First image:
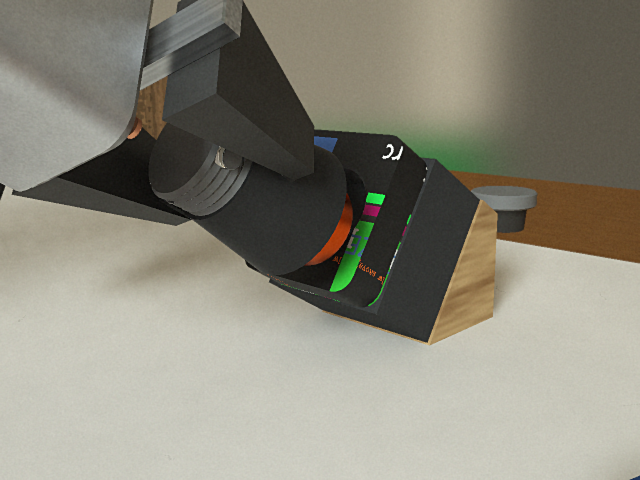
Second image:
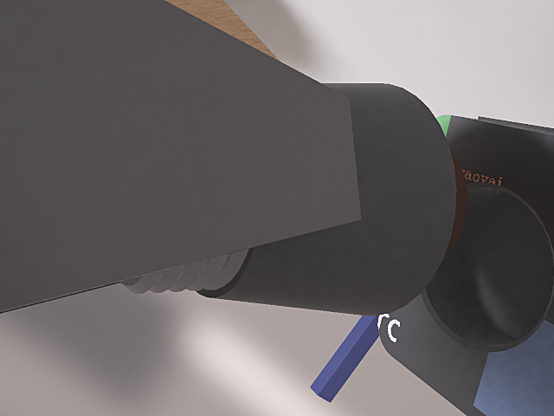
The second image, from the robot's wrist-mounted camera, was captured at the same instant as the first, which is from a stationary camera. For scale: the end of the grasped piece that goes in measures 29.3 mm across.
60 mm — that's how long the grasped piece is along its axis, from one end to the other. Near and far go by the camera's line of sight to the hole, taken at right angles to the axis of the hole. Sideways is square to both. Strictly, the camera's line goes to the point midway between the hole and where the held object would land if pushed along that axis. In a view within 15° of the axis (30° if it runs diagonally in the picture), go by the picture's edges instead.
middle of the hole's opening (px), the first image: (326, 207)
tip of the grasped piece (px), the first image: (320, 225)
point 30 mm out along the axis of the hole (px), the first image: (272, 170)
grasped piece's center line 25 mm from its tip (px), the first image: (268, 196)
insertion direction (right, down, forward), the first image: [0.60, 0.38, 0.70]
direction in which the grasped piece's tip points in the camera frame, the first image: [0.64, 0.36, 0.67]
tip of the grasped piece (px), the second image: (411, 202)
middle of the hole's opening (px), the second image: (476, 266)
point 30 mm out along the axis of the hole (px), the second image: (362, 271)
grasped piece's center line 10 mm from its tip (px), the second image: (376, 200)
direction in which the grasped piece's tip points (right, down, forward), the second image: [0.83, 0.03, 0.55]
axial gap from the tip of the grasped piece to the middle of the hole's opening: 10.8 mm
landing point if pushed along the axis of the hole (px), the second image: (447, 203)
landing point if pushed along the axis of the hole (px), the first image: (338, 238)
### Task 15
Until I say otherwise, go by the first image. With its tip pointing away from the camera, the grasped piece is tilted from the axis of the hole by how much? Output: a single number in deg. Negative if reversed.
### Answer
-2
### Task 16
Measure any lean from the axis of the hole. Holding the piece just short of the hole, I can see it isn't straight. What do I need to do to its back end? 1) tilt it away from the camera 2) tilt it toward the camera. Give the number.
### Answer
2
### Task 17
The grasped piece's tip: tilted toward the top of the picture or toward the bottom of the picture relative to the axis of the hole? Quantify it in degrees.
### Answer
2° up
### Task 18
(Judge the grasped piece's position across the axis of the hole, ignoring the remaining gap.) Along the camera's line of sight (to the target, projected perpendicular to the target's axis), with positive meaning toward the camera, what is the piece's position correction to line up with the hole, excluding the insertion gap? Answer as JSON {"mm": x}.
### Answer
{"mm": -13.7}
